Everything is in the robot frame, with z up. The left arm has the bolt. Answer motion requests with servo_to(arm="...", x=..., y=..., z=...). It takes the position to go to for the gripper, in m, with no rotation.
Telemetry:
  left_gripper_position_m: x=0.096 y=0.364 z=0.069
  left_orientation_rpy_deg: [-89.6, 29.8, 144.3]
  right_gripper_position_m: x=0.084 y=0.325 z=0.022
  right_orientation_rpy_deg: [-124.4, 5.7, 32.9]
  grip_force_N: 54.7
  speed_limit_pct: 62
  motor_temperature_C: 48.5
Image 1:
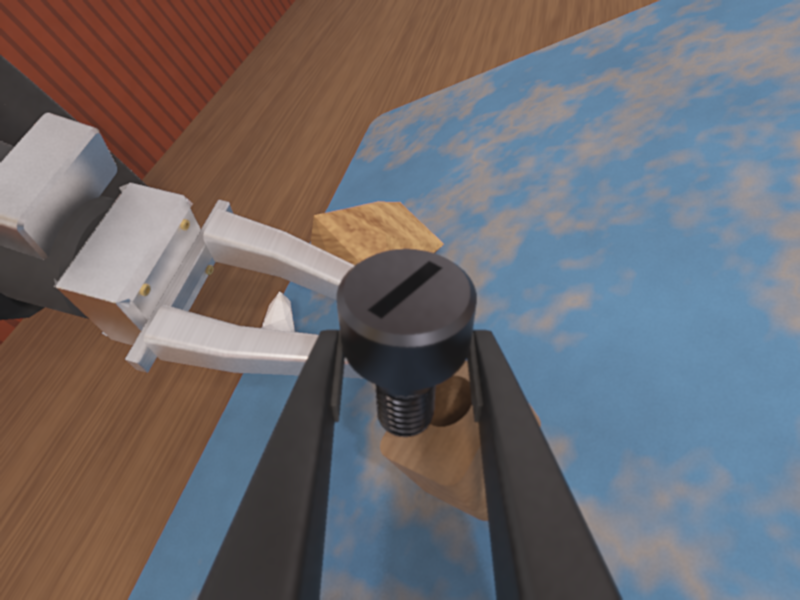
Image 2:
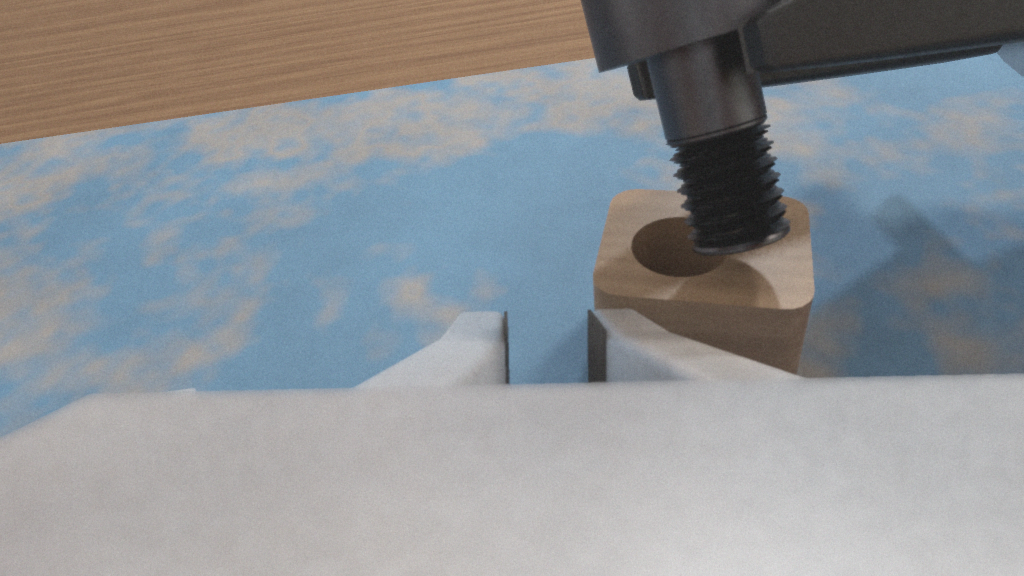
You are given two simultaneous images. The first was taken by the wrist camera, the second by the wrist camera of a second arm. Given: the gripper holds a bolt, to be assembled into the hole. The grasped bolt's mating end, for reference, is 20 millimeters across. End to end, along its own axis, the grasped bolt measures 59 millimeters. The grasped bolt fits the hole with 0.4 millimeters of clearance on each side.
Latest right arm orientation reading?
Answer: [-124.4, 5.7, 32.9]
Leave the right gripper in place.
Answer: servo_to(arm="right", x=0.084, y=0.325, z=0.022)
